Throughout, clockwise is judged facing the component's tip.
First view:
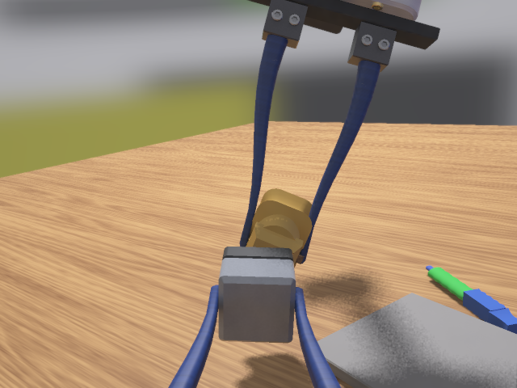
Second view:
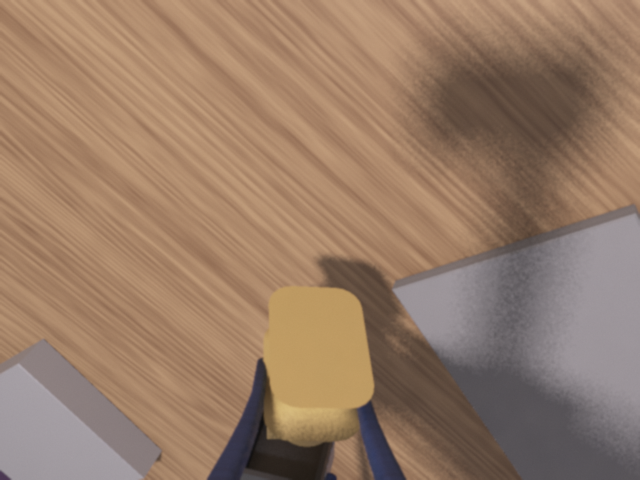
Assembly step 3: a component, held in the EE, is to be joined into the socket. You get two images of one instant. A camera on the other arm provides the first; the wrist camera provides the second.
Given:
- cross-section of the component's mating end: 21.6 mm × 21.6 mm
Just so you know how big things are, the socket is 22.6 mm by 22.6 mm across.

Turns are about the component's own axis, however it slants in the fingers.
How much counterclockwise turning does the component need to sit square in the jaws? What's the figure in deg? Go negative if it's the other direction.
5
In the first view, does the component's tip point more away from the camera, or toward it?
toward
